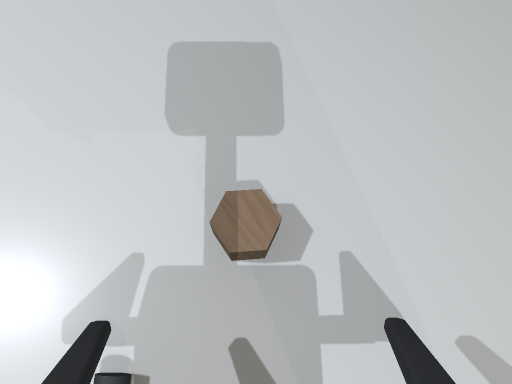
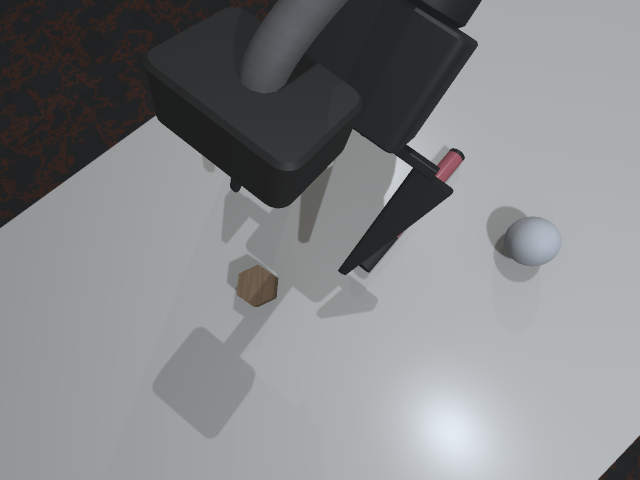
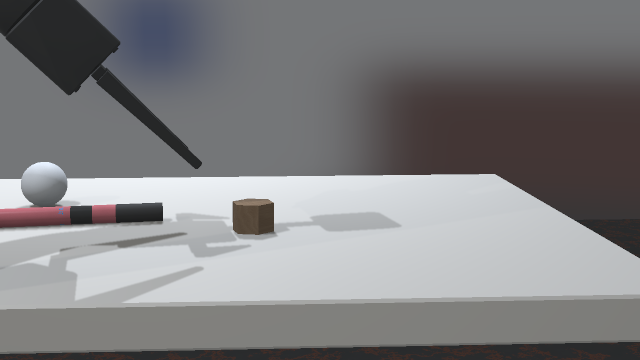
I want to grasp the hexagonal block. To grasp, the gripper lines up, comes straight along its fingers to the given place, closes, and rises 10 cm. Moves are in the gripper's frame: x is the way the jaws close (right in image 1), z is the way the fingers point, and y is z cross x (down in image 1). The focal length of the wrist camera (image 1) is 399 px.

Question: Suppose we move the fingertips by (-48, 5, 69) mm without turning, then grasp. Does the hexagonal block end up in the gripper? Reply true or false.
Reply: false
